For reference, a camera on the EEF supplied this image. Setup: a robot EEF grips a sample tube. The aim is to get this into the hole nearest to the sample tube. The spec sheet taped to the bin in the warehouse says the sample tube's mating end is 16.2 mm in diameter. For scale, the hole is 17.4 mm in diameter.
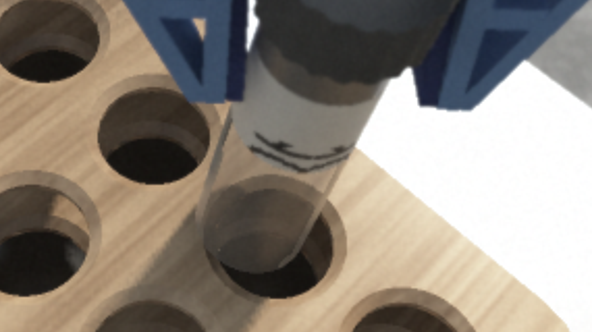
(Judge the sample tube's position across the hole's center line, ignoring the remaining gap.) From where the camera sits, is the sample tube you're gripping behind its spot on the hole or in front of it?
Behind
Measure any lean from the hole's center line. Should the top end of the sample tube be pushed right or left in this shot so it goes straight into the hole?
Left.
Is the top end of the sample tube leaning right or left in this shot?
Right.
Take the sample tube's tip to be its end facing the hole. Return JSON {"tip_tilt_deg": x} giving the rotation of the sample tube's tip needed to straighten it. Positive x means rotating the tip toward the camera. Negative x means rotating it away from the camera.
{"tip_tilt_deg": -3}
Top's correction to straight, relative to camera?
3° toward the camera.
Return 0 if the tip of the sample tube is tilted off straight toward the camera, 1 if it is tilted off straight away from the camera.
0
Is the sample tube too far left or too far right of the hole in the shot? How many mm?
Left, 4.1 mm
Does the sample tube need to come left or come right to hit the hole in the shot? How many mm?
Right, 4.1 mm
